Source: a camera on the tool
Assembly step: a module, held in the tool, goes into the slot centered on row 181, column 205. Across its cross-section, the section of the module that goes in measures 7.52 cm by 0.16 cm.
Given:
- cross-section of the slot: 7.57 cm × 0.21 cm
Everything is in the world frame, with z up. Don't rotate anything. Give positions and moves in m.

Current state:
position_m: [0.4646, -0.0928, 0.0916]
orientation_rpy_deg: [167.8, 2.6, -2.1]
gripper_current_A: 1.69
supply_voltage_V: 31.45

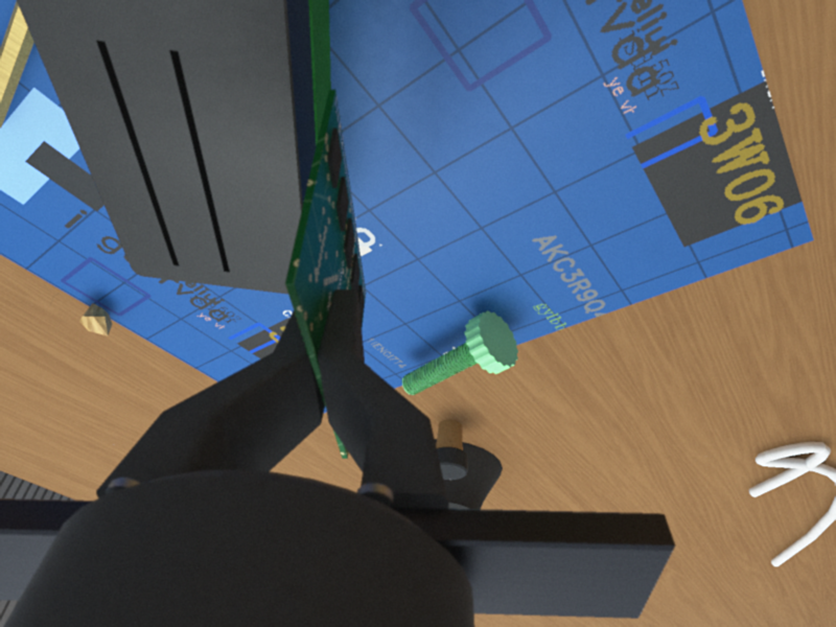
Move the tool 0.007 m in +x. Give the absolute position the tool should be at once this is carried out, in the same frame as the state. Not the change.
[0.4716, -0.0928, 0.0916]
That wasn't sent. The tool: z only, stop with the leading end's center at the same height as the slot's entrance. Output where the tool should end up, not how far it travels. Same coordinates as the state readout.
[0.4646, -0.0928, 0.0896]
